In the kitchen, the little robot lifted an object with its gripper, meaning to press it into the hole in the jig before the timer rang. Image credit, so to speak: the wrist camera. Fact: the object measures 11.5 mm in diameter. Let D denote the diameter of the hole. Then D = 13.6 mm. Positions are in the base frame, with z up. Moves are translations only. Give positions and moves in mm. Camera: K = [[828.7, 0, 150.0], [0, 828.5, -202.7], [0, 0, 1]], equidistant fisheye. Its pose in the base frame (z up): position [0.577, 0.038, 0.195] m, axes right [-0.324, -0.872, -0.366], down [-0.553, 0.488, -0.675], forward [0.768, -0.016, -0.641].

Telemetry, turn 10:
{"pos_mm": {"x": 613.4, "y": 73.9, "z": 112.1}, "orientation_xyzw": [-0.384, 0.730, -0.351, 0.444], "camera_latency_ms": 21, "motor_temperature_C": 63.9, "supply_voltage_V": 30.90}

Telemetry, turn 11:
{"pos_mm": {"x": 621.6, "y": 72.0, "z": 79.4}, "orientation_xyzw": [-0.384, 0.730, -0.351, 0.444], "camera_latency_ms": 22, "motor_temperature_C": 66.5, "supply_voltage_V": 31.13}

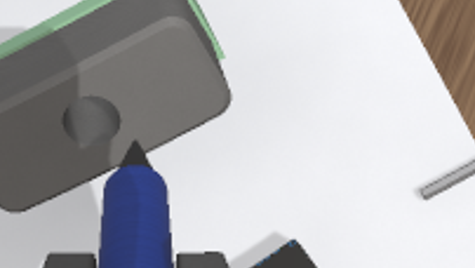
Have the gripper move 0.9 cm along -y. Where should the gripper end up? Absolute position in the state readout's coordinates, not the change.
{"x": 621.6, "y": 63.0, "z": 79.4}
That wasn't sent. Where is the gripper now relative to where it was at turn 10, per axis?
{"x": 8.2, "y": -1.9, "z": -32.7}
